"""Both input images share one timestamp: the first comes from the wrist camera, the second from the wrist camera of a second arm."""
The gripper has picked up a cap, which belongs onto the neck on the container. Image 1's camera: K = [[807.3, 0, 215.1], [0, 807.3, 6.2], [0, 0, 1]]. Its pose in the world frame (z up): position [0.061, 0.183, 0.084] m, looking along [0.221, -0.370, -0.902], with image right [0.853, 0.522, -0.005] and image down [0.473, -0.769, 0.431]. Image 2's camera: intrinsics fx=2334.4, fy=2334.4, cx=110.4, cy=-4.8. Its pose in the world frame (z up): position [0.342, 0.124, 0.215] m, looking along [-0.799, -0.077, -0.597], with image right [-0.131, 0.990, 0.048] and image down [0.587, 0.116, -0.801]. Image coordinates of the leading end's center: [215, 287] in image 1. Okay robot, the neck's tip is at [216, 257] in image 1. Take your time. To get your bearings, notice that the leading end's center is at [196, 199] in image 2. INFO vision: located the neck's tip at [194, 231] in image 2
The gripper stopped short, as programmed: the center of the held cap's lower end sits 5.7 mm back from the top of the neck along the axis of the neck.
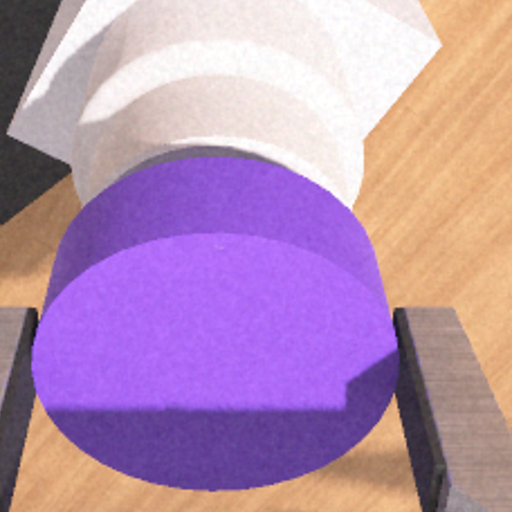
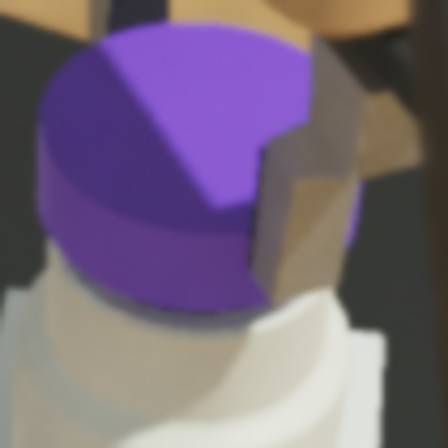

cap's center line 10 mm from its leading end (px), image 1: [215, 349]
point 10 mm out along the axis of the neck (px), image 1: [216, 312]
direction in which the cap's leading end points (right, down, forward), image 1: [0.00, -0.44, 0.90]
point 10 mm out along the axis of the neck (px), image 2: [199, 176]
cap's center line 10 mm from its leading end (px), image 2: [201, 144]
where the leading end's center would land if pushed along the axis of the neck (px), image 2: [193, 230]
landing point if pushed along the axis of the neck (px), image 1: [215, 257]
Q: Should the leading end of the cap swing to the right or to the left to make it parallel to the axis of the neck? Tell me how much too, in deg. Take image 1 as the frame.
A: 0°
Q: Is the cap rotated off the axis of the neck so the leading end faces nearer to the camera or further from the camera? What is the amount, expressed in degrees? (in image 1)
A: 0°
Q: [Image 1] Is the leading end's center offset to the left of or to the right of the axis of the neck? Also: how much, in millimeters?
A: 0.2 mm left
